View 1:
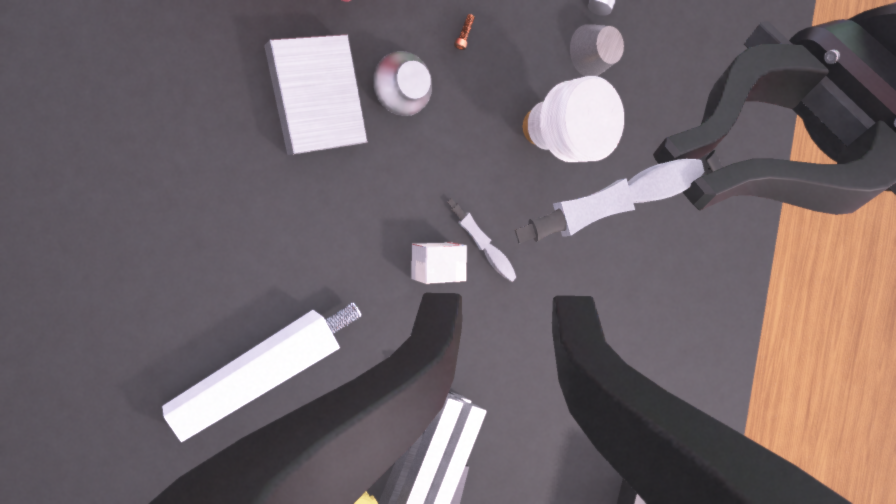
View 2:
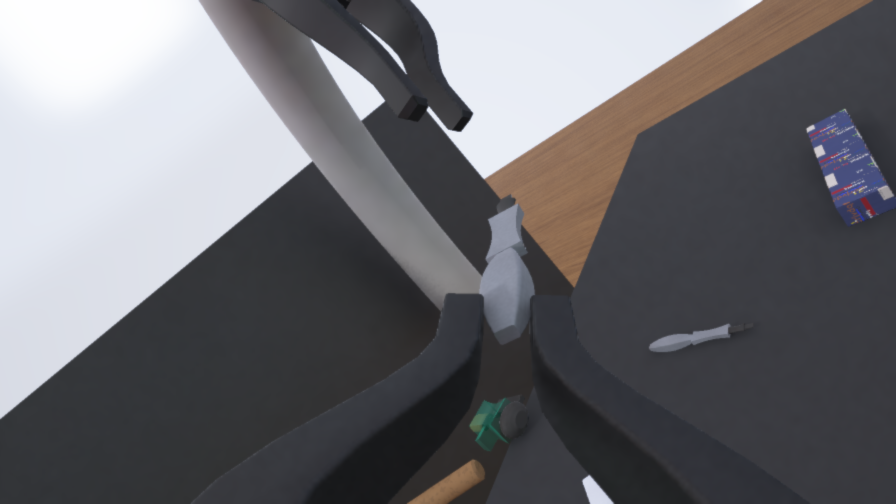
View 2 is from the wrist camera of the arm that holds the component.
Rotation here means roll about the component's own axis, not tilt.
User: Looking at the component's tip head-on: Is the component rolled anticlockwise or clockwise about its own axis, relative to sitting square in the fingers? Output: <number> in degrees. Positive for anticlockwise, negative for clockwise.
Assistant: -30

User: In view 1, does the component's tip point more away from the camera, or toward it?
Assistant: toward
